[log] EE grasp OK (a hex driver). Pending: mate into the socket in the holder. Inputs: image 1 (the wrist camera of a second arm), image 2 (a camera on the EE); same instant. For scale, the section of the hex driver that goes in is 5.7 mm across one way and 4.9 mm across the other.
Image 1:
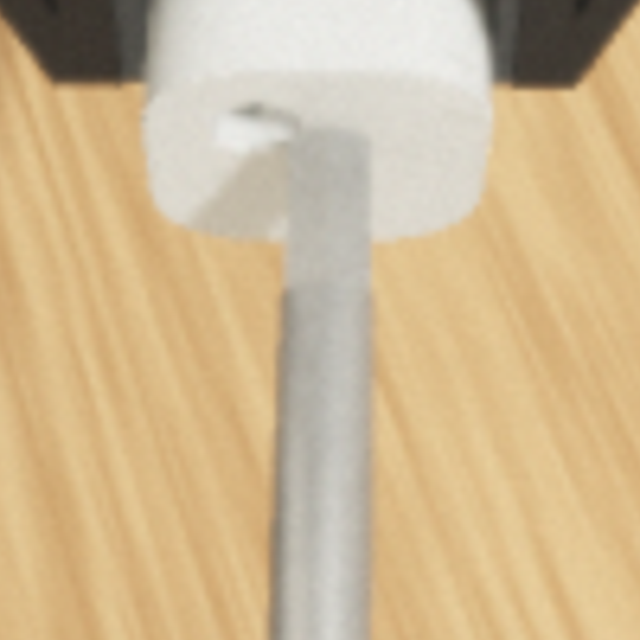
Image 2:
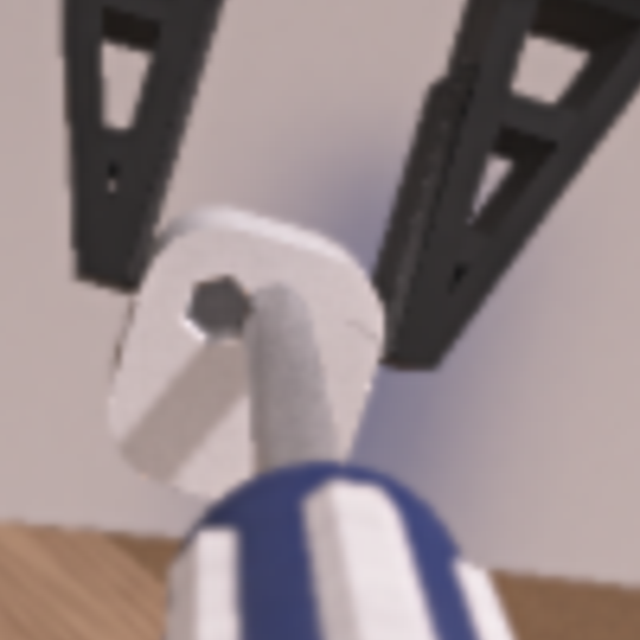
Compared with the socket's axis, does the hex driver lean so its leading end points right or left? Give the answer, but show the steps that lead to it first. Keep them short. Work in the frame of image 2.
Leading end at (275, 312)
50 mm back along its center line: (297, 465)
If it were straight, that would be at (322, 430)
The difference has a component of 25.5 px left
At about 15.88 px/mm, that's 25.5 / 15.88 = 1.6 mm
Its back end leans asin(1.6 / 50) = 2° that way, so its leading end points right
Answer: right
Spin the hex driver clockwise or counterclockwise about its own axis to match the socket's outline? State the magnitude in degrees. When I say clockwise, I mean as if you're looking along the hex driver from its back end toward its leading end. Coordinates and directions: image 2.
0 deg
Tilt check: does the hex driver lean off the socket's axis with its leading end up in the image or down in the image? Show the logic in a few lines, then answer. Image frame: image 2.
Leading end at (275, 312)
50 mm back along its center line: (297, 465)
If it were straight, that would be at (322, 430)
The difference has a component of 33.4 px down in the image
At about 15.44 px/mm, that's 33.4 / 15.44 = 2.2 mm
Its back end leans asin(2.2 / 50) = 3° that way, so its leading end points up in the image
Answer: up
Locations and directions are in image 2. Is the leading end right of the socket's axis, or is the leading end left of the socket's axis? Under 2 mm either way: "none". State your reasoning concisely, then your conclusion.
Leading end at (275, 312), socket at (219, 310)
Gap along the axis ≈ 1.7 mm
Pushed straight in, it lands at (274, 309)
Its miss has a component of 55.0 px right
Scale that way ≈ 11.7 px/mm
Offset = 55.0 / 11.7 = 4.7 mm
Answer: right
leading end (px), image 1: (330, 142)
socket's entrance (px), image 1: (257, 129)
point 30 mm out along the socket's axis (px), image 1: (244, 625)
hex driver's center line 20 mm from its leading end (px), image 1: (323, 469)
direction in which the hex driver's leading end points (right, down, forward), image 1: [-0.02, -0.87, 0.50]
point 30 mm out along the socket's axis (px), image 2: (233, 372)
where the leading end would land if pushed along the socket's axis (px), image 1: (330, 117)
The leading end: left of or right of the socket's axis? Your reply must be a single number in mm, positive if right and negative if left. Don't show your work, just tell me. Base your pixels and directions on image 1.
4.5
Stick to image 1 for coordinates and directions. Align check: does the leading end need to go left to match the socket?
yes
